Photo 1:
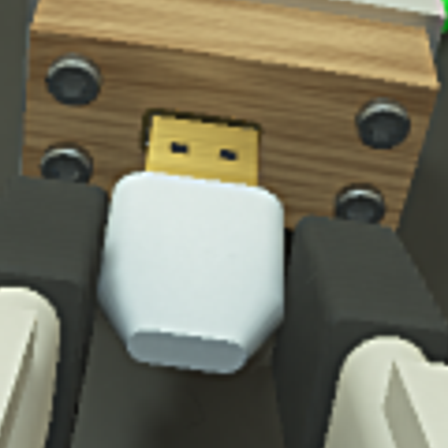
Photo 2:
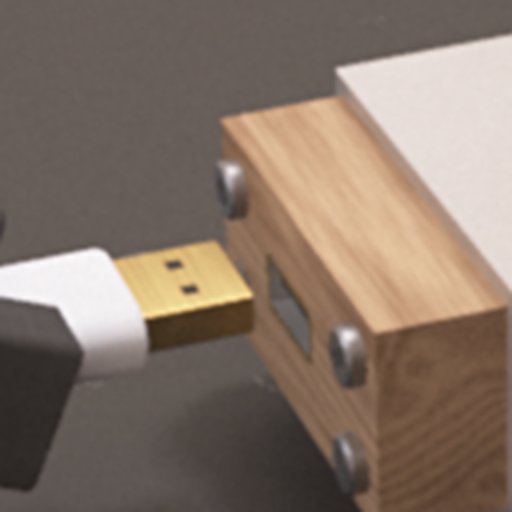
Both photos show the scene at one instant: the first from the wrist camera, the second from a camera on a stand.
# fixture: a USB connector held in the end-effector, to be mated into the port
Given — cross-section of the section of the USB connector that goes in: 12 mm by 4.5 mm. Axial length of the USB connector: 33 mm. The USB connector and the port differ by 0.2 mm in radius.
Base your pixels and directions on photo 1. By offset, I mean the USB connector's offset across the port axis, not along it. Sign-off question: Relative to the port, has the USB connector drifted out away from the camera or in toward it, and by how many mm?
In toward the camera, 3.9 mm

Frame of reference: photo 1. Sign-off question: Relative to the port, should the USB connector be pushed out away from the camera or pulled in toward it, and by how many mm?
Out away from the camera, 3.9 mm
